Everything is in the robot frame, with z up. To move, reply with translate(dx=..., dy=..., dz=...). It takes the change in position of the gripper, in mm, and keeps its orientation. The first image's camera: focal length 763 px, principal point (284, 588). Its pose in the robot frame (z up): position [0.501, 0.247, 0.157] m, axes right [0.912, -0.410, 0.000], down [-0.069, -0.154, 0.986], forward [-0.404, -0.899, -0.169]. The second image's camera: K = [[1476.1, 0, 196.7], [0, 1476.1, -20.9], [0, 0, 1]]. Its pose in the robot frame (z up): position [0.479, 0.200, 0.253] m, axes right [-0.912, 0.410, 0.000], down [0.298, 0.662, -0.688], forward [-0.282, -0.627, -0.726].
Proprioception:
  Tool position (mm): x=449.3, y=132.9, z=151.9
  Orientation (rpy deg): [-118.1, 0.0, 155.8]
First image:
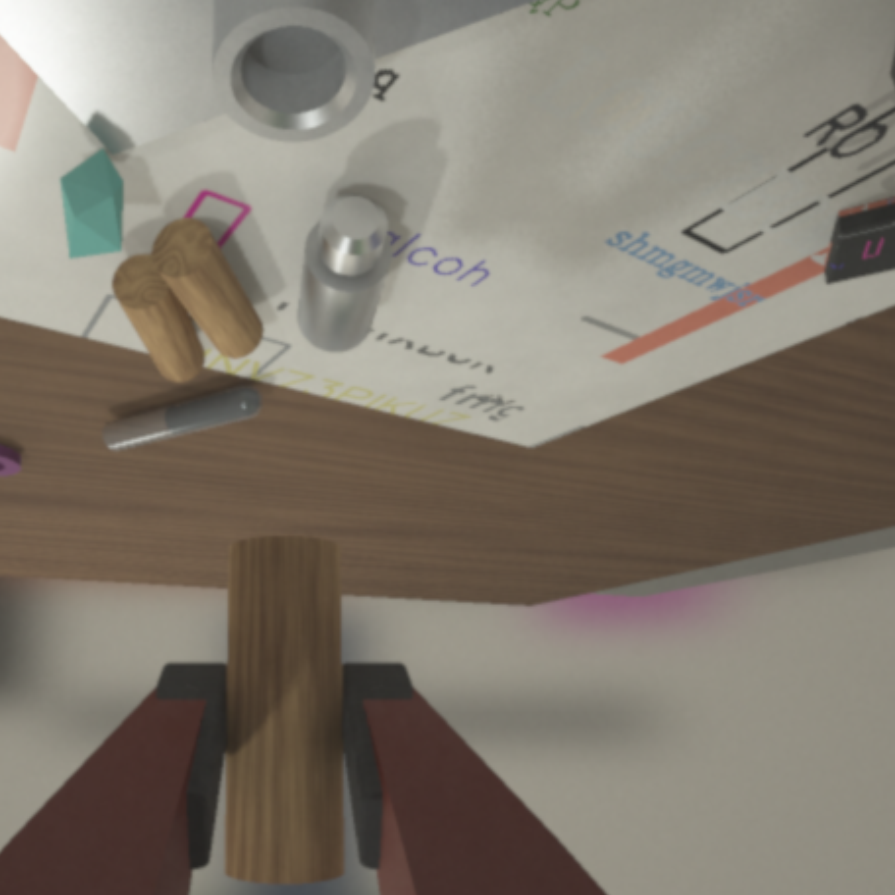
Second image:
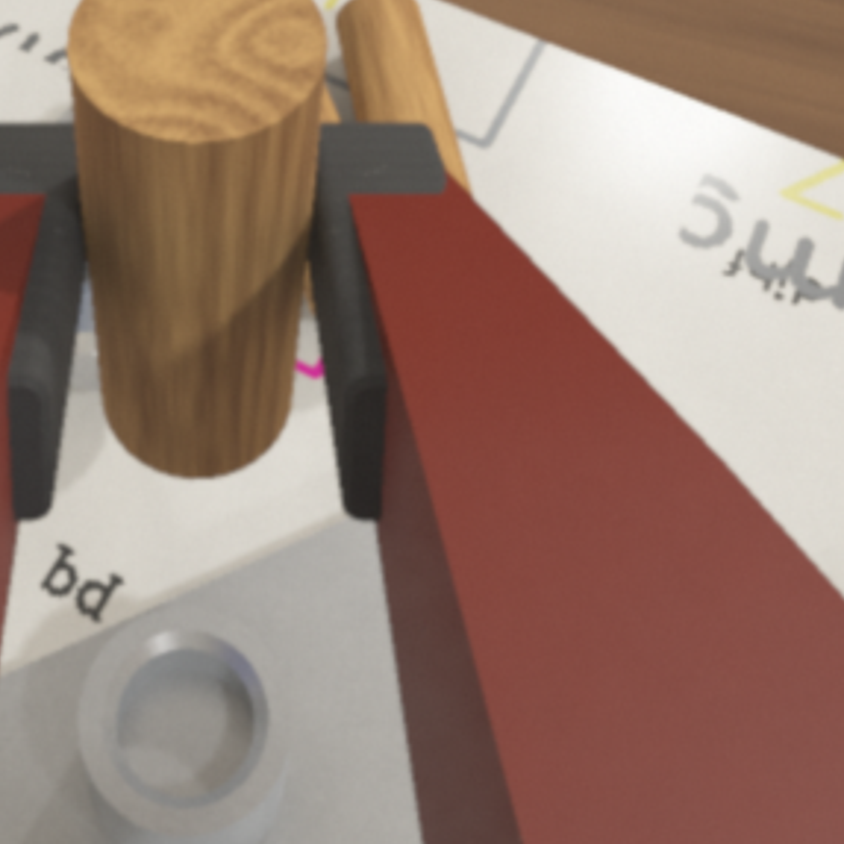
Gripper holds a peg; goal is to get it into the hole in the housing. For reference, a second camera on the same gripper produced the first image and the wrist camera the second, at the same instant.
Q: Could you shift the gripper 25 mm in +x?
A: translate(dx=25.0, dy=0.0, dz=0.0)
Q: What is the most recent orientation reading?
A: [-118.1, 0.0, 155.8]
